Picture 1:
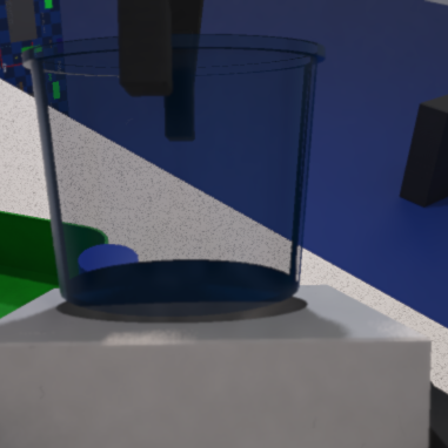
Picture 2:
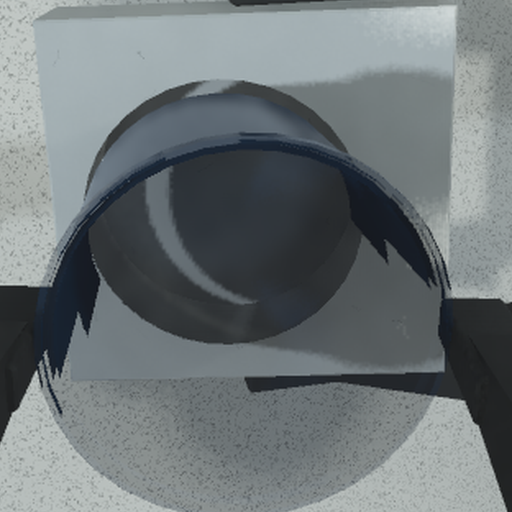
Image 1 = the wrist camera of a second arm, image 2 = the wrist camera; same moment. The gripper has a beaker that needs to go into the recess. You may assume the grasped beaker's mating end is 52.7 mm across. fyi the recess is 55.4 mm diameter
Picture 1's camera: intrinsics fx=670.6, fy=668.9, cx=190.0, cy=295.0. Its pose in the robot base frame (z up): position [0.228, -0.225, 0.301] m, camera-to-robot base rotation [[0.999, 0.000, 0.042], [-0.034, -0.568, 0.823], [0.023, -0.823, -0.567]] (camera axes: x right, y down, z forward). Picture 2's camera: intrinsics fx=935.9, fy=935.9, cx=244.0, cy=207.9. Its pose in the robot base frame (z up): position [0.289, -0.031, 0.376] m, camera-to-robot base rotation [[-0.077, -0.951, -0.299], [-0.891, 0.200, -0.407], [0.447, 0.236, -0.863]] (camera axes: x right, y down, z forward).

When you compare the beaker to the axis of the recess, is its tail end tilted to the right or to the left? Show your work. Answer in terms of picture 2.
Leading end at [221, 227]
30 mm back along its center line: [235, 289]
If it were straight, that would be at [213, 289]
The difference has a component of 21.7 px to the right
At about 6.12 px/mm, that's 21.7 / 6.12 = 3.5 mm
Its tail end leans asin(3.5 / 30) = 7° that way, so its leading end points to the left
Answer: Right

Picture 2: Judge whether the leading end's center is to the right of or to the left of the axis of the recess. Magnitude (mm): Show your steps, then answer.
Leading end at [221, 227], recess at [223, 218]
Gap along the axis ≈ 4.0 mm
Pushed straight in, it lands at [221, 220]
Its miss has a component of 1.5 px to the left
Scale that way ≈ 5.06 px/mm
Offset = 1.5 / 5.06 = 0.3 mm
Answer: 0.3 mm left

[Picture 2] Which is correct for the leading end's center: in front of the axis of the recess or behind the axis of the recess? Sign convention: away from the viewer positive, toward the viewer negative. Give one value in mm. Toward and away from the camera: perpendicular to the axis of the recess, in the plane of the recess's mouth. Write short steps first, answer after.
Picture 2: leading end at [221, 227], recess at [223, 218]
Picture 1: leading end at [179, 284], recess at [182, 302]
Let g be the gap along the axis, d the offset away from picture 2's camera, and s the offset to the right in picture 2
s ≈ -0.3 mm
In picture 2 it looks 1.8 mm out along the axis: 0.33 g + 0.94 d = 1.8
In picture 1 it looks 4.1 mm out along the axis: 0.99 g + 0.02 d - 0.13 s = 4.1
Solving: g = 4.1 mm, d = 0.5 mm
Answer: +0.5

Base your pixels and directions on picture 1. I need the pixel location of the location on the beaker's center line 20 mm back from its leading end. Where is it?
[177, 194]

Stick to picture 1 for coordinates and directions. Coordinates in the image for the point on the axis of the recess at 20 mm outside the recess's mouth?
[180, 212]

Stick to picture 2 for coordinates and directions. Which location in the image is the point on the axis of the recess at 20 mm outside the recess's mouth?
[219, 255]

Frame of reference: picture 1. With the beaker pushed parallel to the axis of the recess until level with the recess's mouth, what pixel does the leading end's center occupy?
[180, 302]
